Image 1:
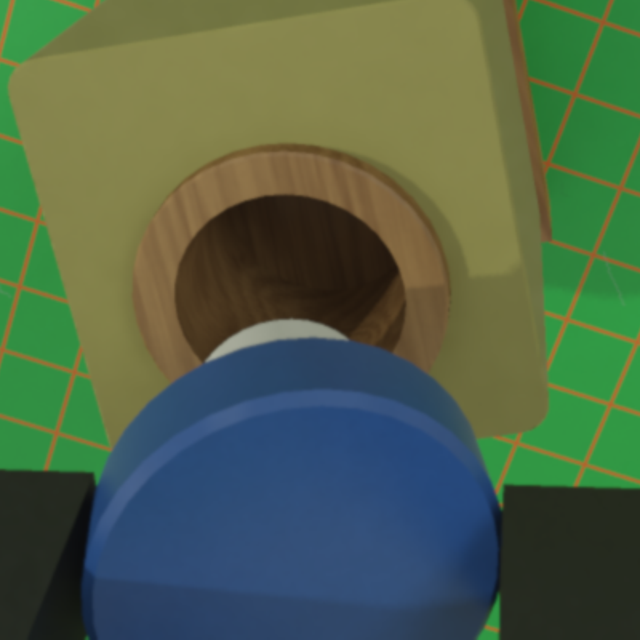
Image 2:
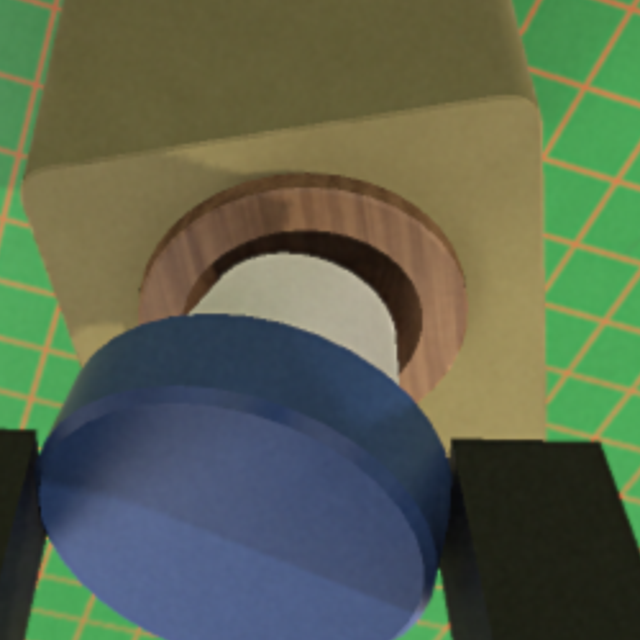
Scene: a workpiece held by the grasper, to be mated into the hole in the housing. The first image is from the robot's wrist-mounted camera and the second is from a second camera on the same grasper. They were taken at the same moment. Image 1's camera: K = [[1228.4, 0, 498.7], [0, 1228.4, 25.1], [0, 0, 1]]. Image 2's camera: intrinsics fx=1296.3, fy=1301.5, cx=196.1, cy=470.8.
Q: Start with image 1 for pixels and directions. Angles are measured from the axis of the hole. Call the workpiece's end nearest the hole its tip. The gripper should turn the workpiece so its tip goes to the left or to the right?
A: So the tip goes to the right.

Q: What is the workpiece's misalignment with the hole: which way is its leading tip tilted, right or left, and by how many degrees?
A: Left, 13 degrees

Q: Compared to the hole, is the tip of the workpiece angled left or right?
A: Left.

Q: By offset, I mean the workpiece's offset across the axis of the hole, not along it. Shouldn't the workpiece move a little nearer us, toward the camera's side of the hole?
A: Yes

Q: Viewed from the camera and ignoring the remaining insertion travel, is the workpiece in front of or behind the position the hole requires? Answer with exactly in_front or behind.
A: behind

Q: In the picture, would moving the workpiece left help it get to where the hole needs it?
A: Yes

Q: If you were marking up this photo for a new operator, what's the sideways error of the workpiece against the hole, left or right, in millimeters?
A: Right, 3 mm

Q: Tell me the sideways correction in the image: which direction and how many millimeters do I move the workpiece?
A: Left, 3 mm

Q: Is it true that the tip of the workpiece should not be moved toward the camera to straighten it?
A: No

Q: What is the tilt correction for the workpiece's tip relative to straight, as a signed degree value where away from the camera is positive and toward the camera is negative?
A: -5°

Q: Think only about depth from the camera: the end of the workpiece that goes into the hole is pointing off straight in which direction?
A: Away from the camera
